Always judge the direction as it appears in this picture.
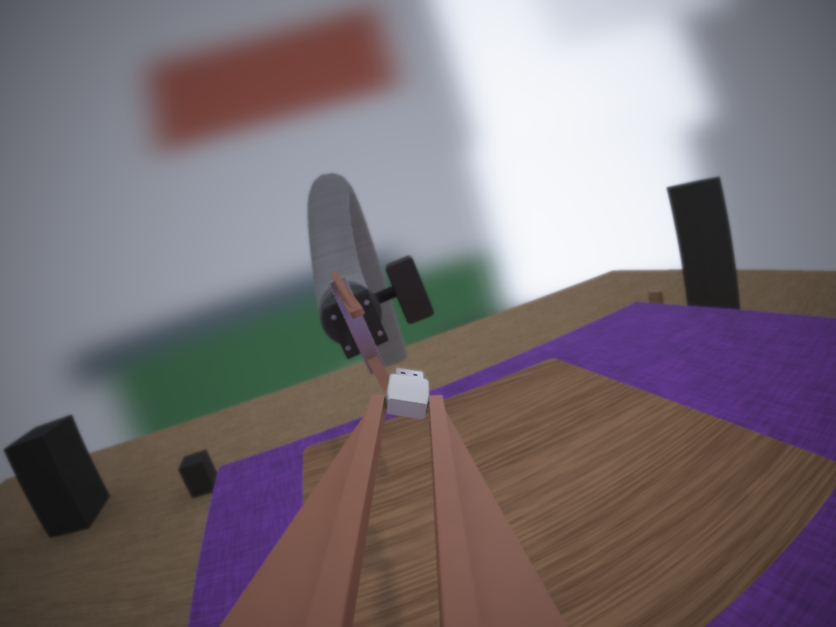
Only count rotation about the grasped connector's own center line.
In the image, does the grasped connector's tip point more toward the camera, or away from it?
Away

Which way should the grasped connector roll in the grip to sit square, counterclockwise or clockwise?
Counterclockwise
